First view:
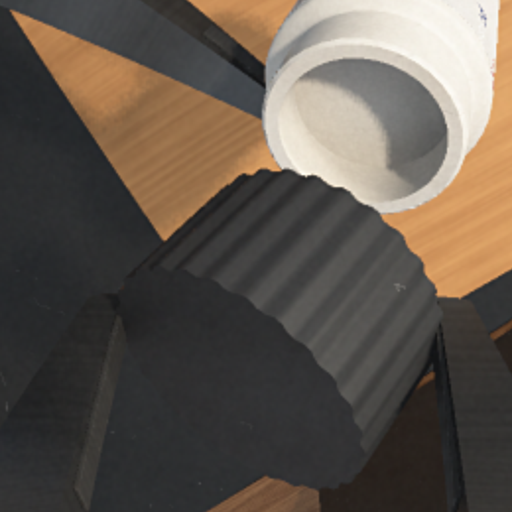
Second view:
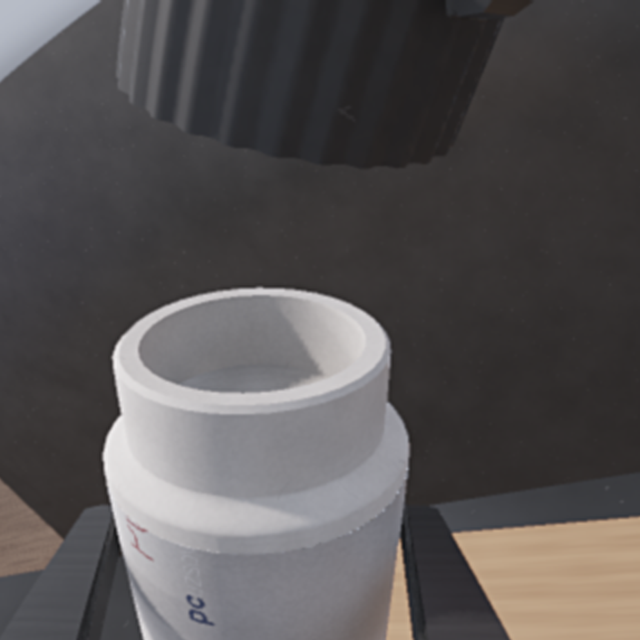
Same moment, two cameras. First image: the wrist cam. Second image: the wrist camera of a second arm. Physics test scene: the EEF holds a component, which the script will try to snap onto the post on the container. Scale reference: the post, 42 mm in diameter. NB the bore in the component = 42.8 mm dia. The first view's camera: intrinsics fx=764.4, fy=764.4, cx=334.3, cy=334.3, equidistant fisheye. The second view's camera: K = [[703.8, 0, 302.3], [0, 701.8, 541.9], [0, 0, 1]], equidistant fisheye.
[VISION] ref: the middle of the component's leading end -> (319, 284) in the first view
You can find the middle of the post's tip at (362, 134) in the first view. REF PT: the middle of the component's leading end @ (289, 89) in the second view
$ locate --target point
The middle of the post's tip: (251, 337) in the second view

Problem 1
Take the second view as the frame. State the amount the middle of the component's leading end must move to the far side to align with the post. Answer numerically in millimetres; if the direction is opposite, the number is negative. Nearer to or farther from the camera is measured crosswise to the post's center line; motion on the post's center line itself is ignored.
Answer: -3.5

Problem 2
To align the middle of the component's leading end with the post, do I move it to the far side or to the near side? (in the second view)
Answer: Near side

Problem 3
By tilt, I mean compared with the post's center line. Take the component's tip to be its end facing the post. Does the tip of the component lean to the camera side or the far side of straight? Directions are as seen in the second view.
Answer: It leans to the far side, by 15°.

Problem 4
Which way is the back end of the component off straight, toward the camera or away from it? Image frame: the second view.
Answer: Toward the camera, by 15°.

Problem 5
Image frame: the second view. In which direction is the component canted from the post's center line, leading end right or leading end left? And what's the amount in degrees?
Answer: Left, 12°

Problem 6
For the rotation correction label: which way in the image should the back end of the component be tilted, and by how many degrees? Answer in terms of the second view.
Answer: Left, 12°

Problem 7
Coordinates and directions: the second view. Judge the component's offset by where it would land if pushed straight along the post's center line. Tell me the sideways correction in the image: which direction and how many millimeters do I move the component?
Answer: Left, 6.2 mm

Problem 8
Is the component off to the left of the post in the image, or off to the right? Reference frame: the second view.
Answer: It's off to the right.
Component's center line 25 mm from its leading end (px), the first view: (234, 385)
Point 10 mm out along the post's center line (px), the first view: (353, 162)
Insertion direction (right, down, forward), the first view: [0.20, -0.72, 0.66]
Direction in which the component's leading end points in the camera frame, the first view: [0.51, -0.65, 0.56]
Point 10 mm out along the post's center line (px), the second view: (248, 276)
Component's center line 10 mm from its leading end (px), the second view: (306, 23)
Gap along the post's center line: 37.0 mm
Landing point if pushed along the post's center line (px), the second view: (291, 326)
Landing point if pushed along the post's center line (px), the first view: (358, 163)

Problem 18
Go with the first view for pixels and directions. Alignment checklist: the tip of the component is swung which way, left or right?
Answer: right

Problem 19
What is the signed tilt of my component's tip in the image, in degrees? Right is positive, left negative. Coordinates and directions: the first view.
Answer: 18°
